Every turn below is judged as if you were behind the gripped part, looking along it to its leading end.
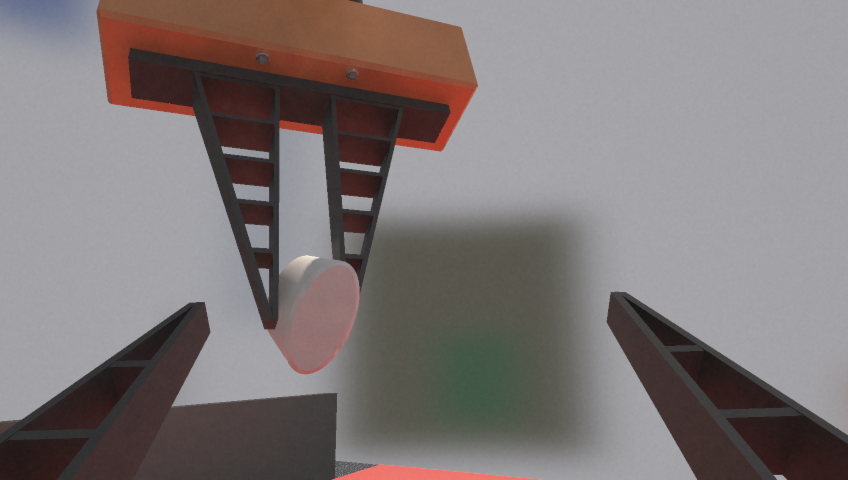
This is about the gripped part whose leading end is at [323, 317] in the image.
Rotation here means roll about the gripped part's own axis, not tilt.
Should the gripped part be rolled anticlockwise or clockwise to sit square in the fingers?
clockwise

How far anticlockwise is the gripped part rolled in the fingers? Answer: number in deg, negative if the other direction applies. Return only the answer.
+18

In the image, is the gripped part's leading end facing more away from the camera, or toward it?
toward
